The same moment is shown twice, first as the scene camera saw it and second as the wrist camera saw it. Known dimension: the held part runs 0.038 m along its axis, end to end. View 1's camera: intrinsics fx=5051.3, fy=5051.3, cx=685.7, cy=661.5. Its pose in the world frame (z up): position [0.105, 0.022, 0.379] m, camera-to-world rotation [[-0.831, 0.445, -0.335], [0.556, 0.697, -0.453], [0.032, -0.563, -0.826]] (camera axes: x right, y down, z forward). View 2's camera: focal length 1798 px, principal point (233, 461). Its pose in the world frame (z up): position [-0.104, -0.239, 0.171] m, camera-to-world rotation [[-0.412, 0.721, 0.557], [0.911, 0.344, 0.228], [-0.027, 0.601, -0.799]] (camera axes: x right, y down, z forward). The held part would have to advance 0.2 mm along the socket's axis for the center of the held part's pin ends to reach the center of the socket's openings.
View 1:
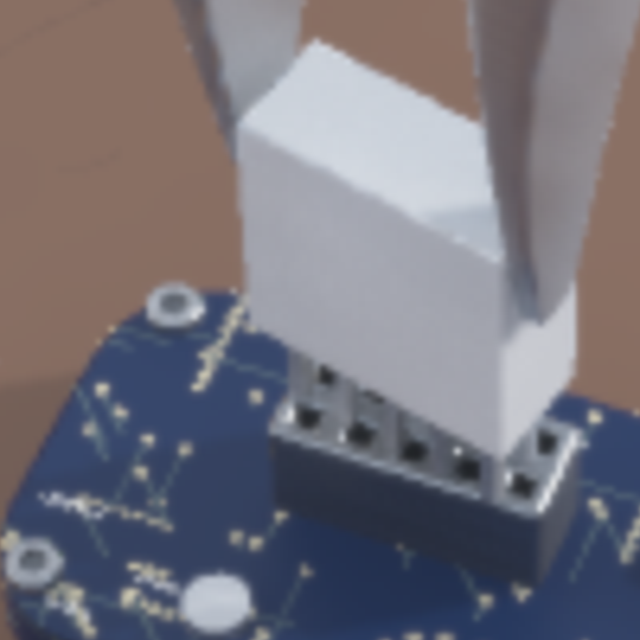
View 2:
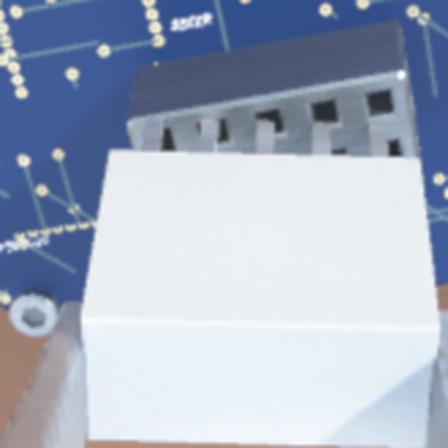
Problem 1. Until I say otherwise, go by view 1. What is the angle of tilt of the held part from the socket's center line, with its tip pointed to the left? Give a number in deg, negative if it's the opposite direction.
0
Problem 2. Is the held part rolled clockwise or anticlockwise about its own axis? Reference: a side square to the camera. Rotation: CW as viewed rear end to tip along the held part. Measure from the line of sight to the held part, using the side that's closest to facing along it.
clockwise
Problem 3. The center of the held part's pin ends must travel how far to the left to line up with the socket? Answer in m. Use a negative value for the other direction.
-0.001
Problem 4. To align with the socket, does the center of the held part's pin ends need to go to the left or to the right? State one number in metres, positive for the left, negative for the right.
-0.001
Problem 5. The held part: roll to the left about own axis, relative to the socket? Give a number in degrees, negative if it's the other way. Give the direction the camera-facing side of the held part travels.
13
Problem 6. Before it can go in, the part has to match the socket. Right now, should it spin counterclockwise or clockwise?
counterclockwise
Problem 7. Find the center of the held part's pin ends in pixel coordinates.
(412, 425)
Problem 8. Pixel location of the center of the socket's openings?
(424, 427)
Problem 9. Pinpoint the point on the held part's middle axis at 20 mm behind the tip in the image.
(409, 283)
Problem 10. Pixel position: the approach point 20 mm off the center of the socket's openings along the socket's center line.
(421, 285)
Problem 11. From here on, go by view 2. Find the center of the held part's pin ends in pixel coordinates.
(264, 154)
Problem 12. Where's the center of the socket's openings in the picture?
(274, 149)
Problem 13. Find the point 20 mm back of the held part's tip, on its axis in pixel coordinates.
(261, 265)
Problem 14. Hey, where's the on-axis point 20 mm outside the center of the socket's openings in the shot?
(272, 260)
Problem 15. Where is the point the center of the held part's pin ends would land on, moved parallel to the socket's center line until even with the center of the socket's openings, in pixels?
(264, 153)
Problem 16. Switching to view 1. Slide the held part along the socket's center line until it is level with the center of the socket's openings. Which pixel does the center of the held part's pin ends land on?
(412, 426)
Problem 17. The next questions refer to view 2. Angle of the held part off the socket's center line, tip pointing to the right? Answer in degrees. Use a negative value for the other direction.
0
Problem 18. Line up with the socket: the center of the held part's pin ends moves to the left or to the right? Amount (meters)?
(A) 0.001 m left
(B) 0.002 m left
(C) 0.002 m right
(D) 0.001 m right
D
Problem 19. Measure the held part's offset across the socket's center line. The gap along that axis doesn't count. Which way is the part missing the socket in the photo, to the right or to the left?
It's missing it to the left.
